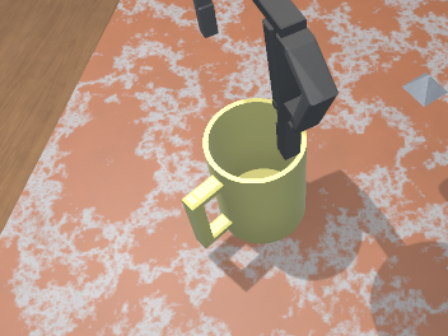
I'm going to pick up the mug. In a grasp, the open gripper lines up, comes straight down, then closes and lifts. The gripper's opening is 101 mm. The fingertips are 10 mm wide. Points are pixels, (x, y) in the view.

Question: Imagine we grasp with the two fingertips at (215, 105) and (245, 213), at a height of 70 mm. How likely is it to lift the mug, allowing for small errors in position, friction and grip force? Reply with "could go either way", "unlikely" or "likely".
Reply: could go either way
